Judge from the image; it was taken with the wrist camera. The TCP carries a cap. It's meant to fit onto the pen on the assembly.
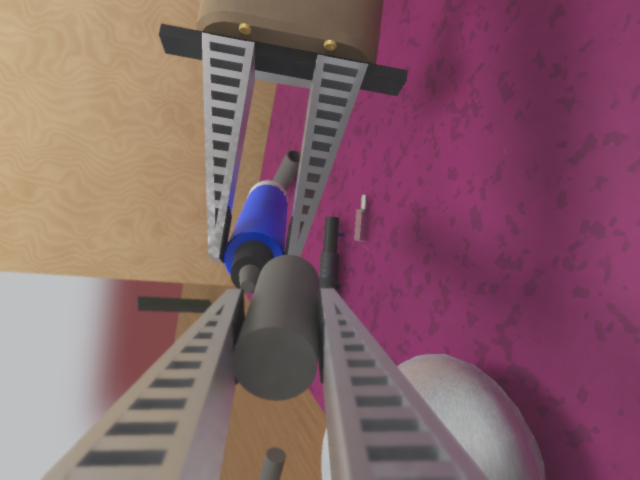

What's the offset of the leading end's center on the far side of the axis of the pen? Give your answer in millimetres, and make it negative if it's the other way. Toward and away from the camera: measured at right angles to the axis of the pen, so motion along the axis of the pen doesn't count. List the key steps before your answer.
Leading end at (289, 283), pen at (247, 287)
Gap along the axis ≈ 3.2 mm
Pushed straight on, it lands at (289, 279)
Its miss has a component of 13.0 px toward the camera
Scale that way ≈ 2.71 px/mm
Offset = 13.0 / 2.71 = 4.8 mm
=> -4.8
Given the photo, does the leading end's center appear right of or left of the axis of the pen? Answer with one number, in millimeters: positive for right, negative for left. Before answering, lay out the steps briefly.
Leading end at (289, 283), pen at (247, 287)
Gap along the axis ≈ 3.2 mm
Pushed straight on, it lands at (289, 279)
Its miss has a component of 40.6 px right
Scale that way ≈ 2.95 px/mm
Offset = 40.6 / 2.95 = 13.8 mm
=> +13.8
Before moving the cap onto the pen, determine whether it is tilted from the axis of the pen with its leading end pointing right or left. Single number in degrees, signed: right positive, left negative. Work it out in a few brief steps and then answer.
Leading end at (289, 283)
30 mm back along its center line: (281, 327)
If it were straight, that would be at (287, 326)
The difference has a component of 6.4 px left
At about 3.67 px/mm, that's 6.4 / 3.67 = 1.7 mm
Its back end leans asin(1.7 / 30) = 3° that way, so its leading end points right
=> +3
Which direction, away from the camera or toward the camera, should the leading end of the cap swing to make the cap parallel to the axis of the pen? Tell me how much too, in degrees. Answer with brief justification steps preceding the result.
If it were straight, the cap would be seen about 23° from end-on
It's seen about 24° from end-on
Its back end leans 24 - 23 = 1° away from the camera, so its leading end points toward the camera
=> 1° away
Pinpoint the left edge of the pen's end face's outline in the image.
(240, 286)
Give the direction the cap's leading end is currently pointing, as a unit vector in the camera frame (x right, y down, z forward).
[0.03, -0.32, 0.95]
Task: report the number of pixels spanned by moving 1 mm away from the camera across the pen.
2.7
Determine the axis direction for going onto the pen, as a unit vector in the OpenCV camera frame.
[-0.03, -0.31, 0.95]
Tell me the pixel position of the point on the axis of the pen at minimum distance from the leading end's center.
(246, 290)
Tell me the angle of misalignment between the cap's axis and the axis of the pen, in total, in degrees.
4
